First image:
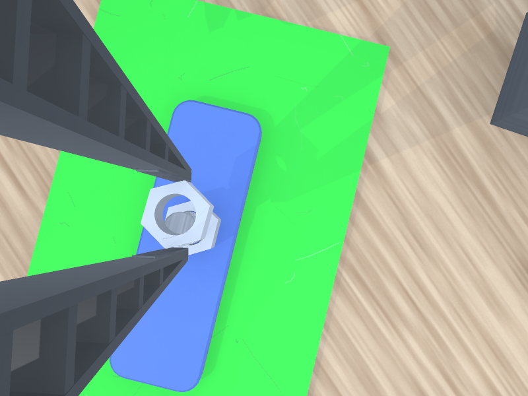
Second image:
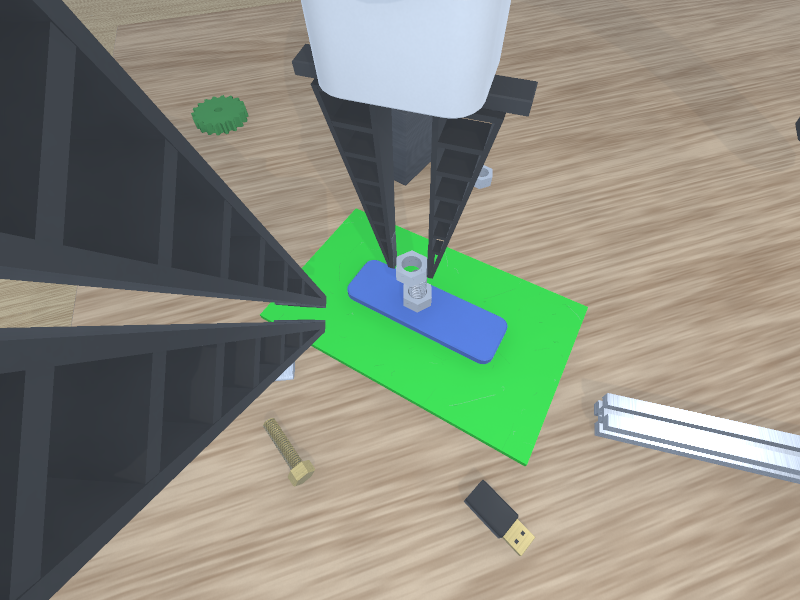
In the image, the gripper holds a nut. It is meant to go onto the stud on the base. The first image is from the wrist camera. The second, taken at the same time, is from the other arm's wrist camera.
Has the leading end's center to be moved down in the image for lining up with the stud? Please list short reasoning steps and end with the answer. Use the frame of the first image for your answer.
Leading end at (182, 214), stud at (179, 229)
Gap along the axis ≈ 0.1 mm
Pushed straight on, it lands at (182, 214)
Its miss has a component of 14.4 px up in the image
Scale that way ≈ 3.0 px/mm
Offset = 14.4 / 3.0 = 4.8 mm
So: yes
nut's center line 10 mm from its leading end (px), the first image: (175, 214)
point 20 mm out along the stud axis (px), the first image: (165, 230)
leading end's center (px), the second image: (411, 273)
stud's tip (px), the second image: (418, 276)
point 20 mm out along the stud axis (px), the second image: (419, 256)
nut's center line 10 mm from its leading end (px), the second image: (411, 264)
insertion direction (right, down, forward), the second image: [0.01, 0.55, 0.84]
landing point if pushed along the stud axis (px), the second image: (411, 273)
